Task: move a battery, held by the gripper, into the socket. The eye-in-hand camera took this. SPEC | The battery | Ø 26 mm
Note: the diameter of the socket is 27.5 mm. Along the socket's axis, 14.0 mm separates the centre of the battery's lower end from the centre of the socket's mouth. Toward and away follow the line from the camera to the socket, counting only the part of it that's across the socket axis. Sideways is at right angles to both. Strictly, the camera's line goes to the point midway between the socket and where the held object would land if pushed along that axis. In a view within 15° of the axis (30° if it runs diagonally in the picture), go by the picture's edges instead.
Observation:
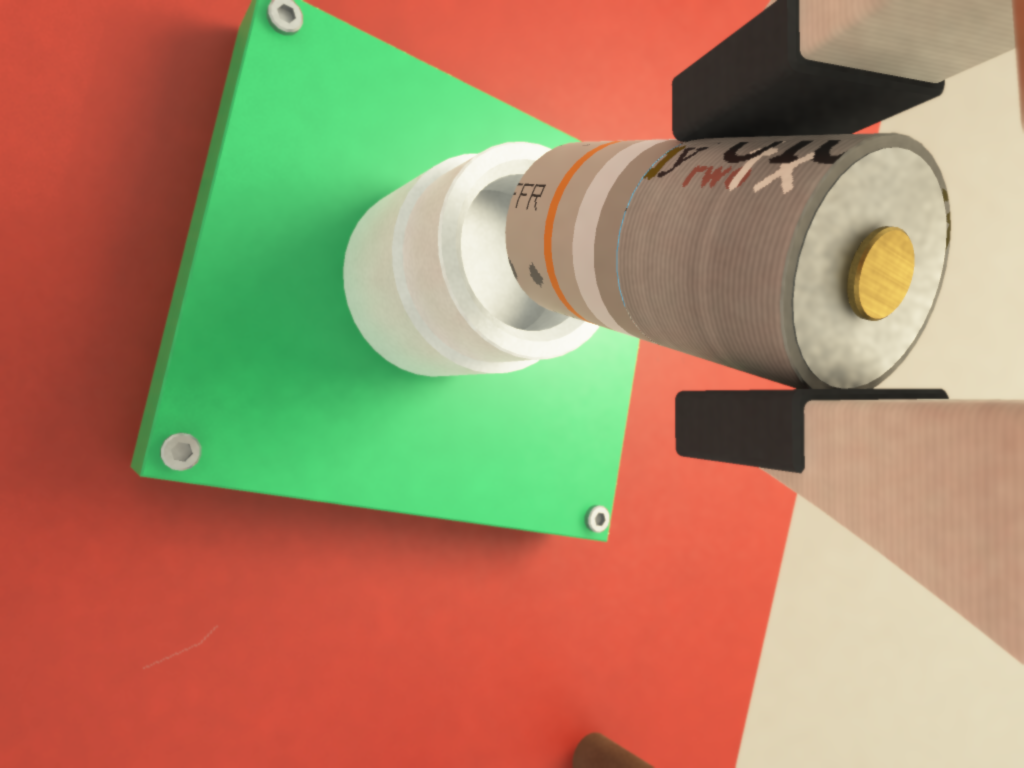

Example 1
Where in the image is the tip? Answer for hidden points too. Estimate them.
[576, 230]
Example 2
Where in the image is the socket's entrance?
[536, 250]
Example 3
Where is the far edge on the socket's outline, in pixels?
[594, 232]
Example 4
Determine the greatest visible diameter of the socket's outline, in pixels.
161 px
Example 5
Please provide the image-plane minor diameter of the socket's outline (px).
129 px
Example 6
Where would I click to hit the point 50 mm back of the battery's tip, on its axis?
[875, 273]
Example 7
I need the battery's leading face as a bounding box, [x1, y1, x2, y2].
[504, 142, 641, 312]
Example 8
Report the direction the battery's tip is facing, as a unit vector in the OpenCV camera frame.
[-0.50, -0.26, 0.82]
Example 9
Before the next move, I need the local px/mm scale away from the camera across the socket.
4.7
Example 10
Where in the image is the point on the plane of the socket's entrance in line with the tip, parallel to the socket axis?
[526, 246]
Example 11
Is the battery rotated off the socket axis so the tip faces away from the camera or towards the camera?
away
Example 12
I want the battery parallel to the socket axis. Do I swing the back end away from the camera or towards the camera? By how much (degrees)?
away, 5.8°
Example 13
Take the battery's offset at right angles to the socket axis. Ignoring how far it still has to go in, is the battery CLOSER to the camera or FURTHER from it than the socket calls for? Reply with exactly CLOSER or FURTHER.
CLOSER
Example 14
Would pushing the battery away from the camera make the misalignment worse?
No
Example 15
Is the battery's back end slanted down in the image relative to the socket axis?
yes
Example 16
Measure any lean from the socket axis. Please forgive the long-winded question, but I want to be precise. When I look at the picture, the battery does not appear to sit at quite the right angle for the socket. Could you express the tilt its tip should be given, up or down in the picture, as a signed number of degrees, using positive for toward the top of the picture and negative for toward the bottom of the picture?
-14.9°
